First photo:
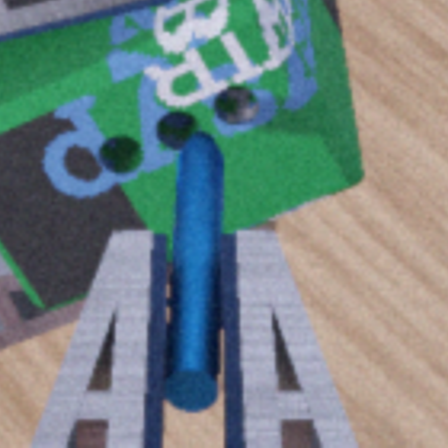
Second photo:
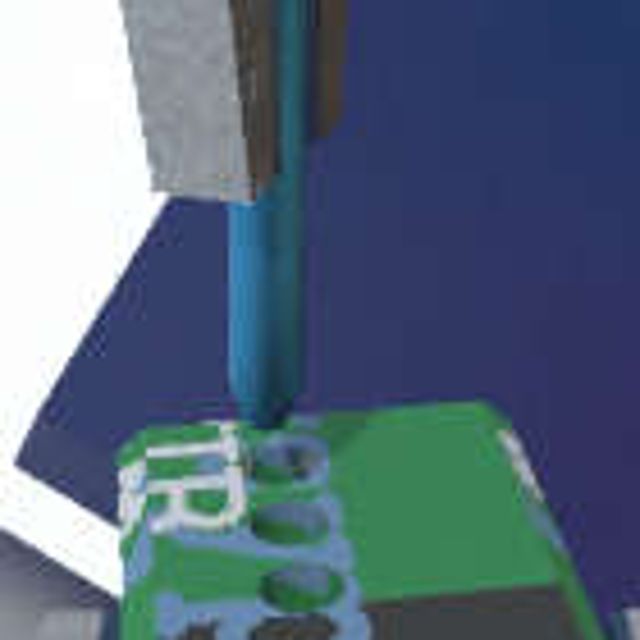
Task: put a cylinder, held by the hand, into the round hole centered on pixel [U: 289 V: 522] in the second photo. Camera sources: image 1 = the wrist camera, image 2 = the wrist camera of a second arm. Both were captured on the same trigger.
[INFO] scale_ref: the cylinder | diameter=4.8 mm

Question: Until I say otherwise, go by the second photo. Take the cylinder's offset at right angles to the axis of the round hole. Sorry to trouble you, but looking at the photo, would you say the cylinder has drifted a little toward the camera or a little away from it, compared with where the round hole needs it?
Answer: away
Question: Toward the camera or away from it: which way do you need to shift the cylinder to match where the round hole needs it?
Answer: Toward
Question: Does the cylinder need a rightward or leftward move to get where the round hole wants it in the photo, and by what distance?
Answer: Rightward, 1.3 mm
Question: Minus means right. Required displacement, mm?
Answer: -1.3 mm
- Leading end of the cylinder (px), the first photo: [201, 141]
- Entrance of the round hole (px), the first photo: [178, 130]
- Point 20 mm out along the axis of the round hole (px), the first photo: [173, 263]
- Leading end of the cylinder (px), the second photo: [266, 420]
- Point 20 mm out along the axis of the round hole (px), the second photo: [282, 213]
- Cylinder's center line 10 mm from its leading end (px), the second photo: [266, 271]
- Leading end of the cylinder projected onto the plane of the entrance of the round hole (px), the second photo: [268, 495]
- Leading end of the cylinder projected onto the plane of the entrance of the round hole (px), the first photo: [202, 111]
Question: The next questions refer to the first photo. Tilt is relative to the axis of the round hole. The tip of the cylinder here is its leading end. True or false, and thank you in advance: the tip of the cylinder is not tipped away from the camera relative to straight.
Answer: True
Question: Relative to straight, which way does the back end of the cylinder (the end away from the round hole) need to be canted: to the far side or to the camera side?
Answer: Camera side
